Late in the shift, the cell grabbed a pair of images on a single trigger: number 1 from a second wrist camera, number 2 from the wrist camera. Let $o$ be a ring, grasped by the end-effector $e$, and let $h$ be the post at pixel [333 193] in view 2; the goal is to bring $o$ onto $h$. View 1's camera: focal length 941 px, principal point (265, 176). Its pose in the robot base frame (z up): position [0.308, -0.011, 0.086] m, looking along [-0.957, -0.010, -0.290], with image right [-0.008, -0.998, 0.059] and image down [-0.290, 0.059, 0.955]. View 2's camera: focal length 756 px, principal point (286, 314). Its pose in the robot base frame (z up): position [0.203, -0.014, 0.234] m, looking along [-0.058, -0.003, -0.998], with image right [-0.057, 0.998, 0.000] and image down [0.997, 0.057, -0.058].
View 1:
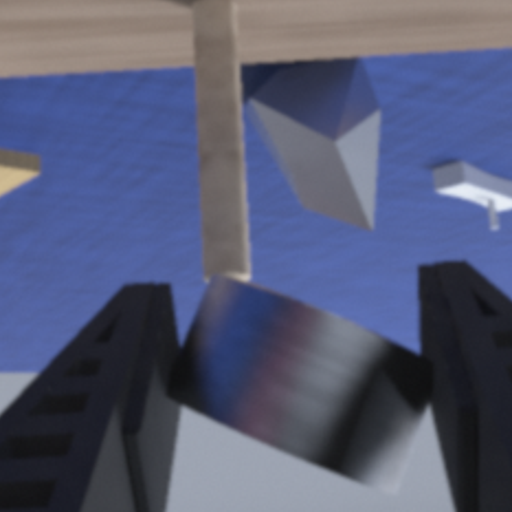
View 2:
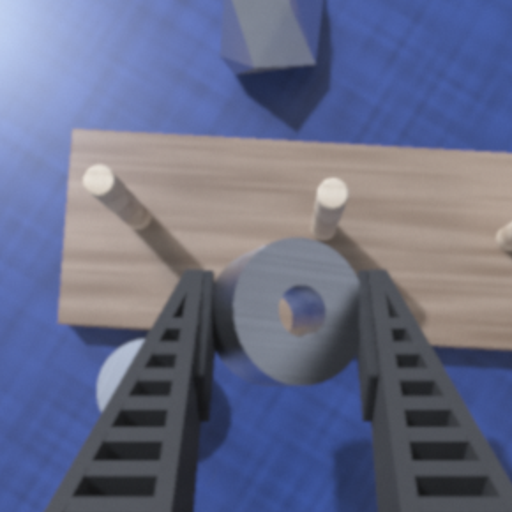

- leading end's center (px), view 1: (324, 322)
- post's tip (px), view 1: (227, 280)
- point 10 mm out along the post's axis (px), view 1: (230, 345)
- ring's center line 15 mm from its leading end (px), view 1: (276, 441)
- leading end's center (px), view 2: (270, 317)
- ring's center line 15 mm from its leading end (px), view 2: (302, 311)
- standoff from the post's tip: 12 mm
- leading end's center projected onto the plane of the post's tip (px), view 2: (271, 320)
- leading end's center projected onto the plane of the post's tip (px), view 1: (317, 228)
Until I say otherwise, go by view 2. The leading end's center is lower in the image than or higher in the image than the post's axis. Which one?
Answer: lower
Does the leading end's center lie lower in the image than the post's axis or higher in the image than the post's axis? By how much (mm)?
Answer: lower, 30 mm
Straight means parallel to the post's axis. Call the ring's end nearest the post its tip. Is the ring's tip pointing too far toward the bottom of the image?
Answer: Yes
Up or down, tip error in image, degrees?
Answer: Down 2°
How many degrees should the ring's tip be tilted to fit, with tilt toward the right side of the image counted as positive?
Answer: 26°
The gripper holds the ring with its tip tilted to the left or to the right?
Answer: The tip is tilted to the left.
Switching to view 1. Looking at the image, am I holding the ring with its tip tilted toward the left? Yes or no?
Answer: No
